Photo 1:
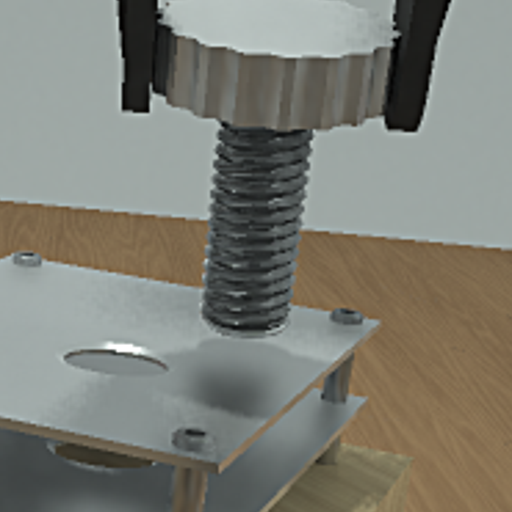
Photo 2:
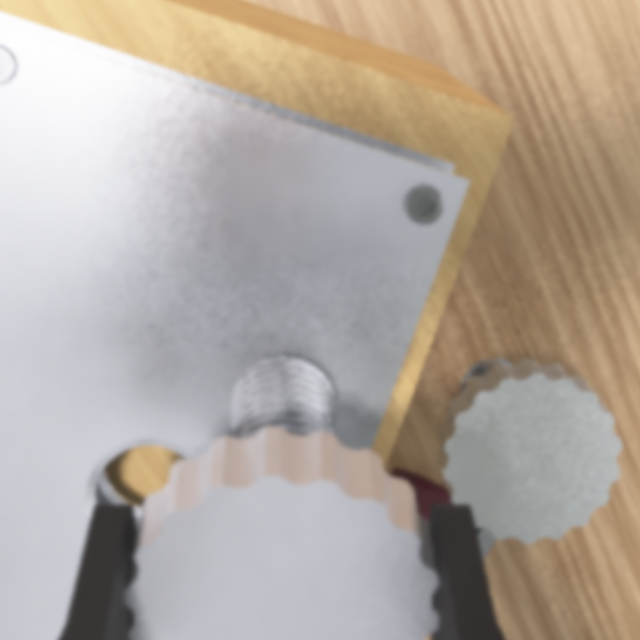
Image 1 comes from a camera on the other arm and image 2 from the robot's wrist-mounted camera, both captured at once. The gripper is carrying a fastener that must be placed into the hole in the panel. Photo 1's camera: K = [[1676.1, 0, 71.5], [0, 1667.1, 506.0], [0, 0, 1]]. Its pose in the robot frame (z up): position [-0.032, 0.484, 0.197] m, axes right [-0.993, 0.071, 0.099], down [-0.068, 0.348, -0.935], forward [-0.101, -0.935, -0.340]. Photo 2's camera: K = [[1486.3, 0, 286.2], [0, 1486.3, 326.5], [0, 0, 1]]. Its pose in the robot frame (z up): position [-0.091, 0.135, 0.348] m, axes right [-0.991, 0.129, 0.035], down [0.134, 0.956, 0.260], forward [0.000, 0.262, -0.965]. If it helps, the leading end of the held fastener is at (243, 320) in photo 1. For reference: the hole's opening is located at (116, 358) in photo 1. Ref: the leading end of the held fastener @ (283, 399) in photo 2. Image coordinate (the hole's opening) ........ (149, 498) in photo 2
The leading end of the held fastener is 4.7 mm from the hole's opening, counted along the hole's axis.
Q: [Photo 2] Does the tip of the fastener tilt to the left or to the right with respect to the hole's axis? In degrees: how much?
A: Right, 1°
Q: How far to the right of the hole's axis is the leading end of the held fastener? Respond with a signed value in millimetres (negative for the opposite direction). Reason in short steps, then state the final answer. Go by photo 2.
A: Tip at (283, 399), hole at (149, 498)
Gap along the axis ≈ 4.7 mm
Pushed straight in, it lands at (282, 390)
Its miss has a component of 129.4 px to the right
Scale that way ≈ 6.38 px/mm
Offset = 129.4 / 6.38 = 20.3 mm
=> 20.3
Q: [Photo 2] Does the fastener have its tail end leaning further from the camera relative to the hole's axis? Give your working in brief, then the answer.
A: Tip at (283, 399)
50 mm back along its center line: (282, 601)
If it were straight, that would be at (297, 527)
The difference has a component of 77.7 px further from the camera
At about 7.63 px/mm, that's 77.7 / 7.63 = 10.2 mm
Its tail end leans asin(10.2 / 50) = 12° that way, so its tip points nearer to the camera
=> Yes
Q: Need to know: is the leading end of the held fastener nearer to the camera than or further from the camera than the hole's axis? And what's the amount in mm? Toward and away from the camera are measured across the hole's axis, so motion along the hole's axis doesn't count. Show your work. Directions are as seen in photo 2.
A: Photo 2: tip at (283, 399), hole at (149, 498)
Photo 1: tip at (243, 320), hole at (116, 358)
Let g be the gap along the axis, d the offset away from photo 2's camera, and s the offset to the right in photo 2
s ≈ 20.3 mm
In photo 2 it looks -17.5 mm out along the axis: 0.37 g + 0.92 d - 0.11 s = -17.5
In photo 1 it looks 9.0 mm out along the axis: 0.97 g - 0.25 d - 0.01 s = 9.0
Solving: g = 4.7 mm, d = -18.5 mm
=> Nearer, 18.5 mm
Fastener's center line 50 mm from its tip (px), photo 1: (276, 32)
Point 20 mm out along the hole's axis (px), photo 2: (141, 549)
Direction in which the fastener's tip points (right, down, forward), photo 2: [0.00, -0.45, 0.89]
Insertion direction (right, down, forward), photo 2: [-0.04, -0.26, 0.97]
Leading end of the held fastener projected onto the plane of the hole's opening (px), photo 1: (240, 346)
